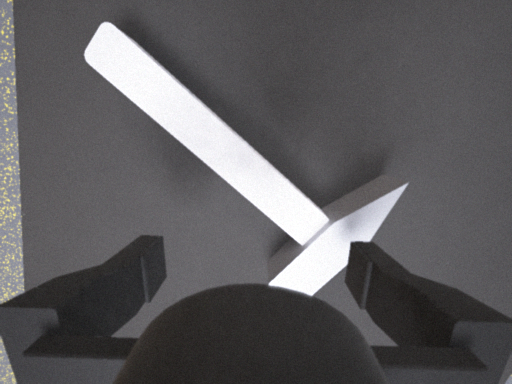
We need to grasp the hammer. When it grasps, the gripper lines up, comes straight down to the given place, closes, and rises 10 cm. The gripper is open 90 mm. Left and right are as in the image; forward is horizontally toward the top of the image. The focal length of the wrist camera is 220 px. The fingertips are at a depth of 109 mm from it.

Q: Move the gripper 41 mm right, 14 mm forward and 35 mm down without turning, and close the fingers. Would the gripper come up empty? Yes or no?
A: Yes

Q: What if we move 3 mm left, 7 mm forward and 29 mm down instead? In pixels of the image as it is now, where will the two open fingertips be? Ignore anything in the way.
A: (178, 221) and (324, 225)

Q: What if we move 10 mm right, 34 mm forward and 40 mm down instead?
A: (201, 174) and (344, 178)
